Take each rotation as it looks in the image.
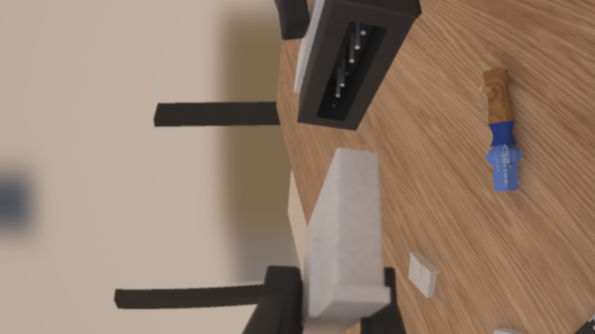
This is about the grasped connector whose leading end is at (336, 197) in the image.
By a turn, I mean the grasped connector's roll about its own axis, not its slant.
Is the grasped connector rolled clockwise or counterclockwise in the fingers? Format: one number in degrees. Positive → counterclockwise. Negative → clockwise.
-15.8
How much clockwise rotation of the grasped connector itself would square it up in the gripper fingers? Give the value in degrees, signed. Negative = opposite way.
-15.8
